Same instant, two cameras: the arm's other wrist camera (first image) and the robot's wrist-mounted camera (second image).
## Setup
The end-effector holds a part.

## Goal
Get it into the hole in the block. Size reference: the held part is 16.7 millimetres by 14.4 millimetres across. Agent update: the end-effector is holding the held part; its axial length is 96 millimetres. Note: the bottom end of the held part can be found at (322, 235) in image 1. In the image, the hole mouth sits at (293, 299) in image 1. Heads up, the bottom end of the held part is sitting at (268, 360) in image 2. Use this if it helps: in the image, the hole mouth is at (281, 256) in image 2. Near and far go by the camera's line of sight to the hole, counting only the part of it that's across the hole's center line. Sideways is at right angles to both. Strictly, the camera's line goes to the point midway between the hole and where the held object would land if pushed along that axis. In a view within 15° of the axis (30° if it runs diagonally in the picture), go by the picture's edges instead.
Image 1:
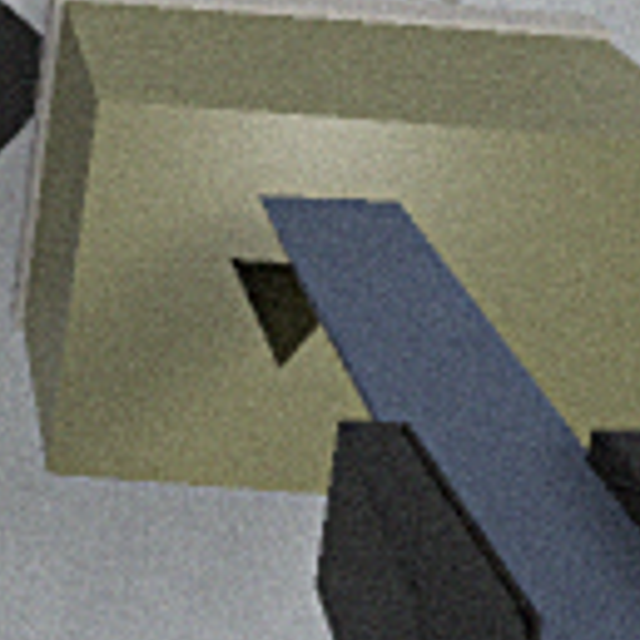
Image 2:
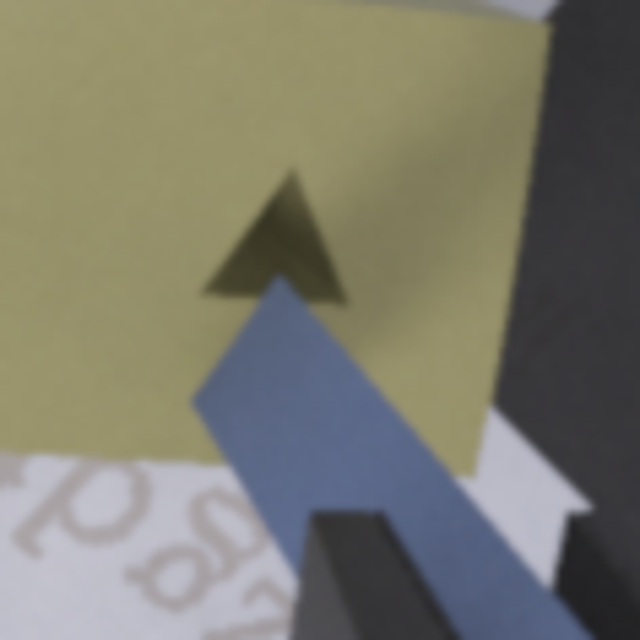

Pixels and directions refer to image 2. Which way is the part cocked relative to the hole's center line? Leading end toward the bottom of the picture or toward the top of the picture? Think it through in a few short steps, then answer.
Leading end at (268, 360)
50 mm back along its center line: (413, 556)
If it were straight, that would be at (412, 542)
The difference has a component of 14.6 px toward the bottom of the picture
At about 11.08 px/mm, that's 14.6 / 11.08 = 1.3 mm
Its rear end leans asin(1.3 / 50) = 1° that way, so its leading end points toward the top of the picture
Final answer: up
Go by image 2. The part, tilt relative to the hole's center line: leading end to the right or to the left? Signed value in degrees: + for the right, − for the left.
0
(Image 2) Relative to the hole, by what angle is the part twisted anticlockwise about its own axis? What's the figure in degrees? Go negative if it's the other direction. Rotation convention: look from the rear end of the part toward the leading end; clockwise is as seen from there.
2
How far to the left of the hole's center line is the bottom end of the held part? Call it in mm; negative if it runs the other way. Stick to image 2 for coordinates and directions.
1.6
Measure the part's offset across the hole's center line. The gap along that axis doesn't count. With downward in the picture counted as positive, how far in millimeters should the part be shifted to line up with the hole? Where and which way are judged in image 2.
-10.6 mm
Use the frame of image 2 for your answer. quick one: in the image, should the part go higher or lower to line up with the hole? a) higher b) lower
a
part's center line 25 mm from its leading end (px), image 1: (378, 326)
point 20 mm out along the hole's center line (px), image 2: (332, 307)
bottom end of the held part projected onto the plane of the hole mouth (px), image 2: (260, 350)
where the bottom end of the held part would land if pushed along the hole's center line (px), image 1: (315, 222)
